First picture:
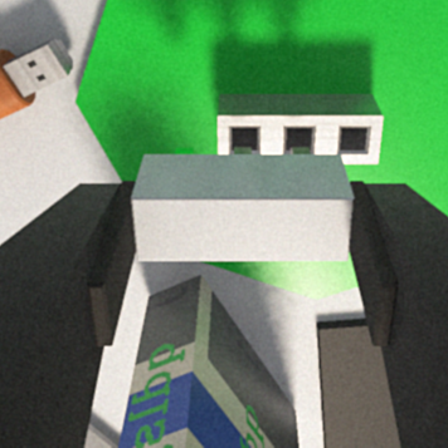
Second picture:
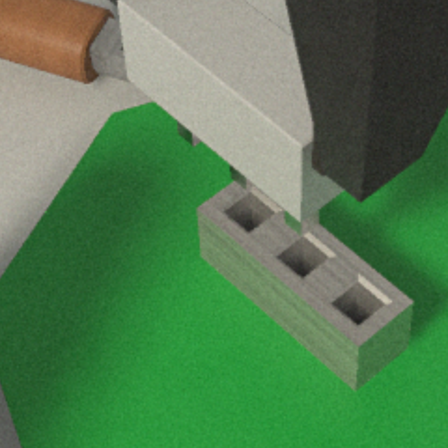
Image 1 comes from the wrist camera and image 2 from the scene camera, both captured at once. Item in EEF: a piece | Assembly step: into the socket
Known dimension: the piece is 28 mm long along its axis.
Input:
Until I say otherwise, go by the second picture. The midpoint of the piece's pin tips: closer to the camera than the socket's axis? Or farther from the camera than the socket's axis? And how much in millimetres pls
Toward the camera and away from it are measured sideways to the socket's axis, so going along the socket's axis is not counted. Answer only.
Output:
Farther, 9.3 mm

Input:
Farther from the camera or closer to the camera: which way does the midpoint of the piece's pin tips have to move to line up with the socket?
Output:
Closer
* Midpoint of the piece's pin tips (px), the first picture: (242, 154)
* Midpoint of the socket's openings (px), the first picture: (299, 140)
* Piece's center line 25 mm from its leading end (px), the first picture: (242, 222)
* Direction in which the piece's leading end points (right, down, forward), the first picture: [0.00, -0.46, 0.89]
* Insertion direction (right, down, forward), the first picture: [0.00, -0.46, 0.89]
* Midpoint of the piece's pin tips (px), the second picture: (247, 177)
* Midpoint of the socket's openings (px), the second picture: (303, 254)
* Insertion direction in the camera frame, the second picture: [-0.02, 0.53, 0.85]
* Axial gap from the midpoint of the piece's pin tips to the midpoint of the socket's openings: 7.1 mm
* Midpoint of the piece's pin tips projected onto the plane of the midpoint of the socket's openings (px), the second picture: (248, 207)
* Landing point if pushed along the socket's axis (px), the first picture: (242, 139)
